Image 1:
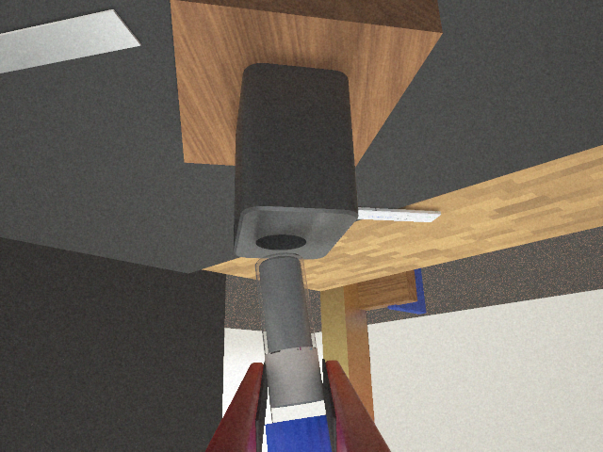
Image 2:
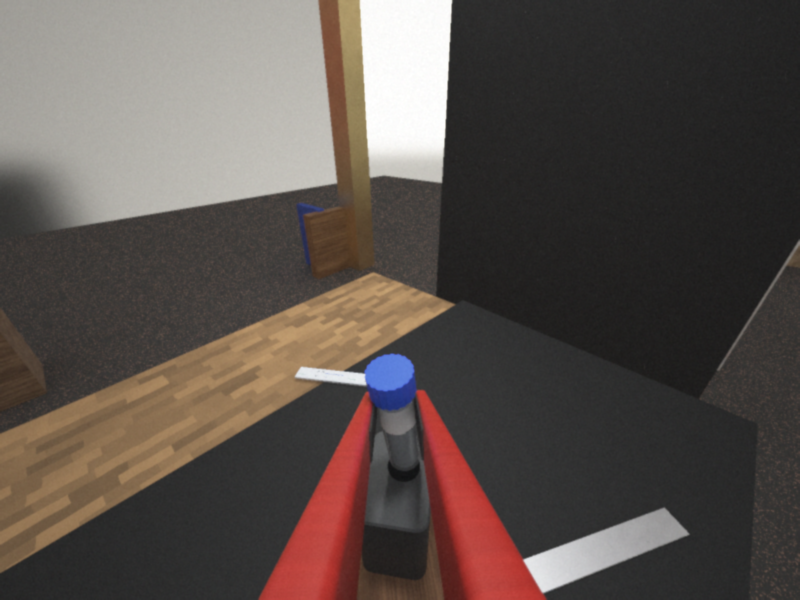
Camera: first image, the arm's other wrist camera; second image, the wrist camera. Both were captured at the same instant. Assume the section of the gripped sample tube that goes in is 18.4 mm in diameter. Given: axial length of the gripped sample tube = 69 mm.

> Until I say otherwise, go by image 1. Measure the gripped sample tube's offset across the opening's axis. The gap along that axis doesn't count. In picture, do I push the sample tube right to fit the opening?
Yes

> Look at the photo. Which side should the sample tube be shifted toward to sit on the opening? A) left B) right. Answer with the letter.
B

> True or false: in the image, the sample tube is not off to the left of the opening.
False

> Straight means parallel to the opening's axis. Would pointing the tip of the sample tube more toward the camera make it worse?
No

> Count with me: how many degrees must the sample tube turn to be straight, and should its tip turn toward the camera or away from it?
3 degrees, toward the camera.

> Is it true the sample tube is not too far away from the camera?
No

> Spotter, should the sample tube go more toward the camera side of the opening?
Yes

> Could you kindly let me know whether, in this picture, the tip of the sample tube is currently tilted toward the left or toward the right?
The tip is tilted toward the left.

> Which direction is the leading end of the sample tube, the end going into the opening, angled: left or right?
left

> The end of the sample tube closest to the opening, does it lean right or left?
It leans left.
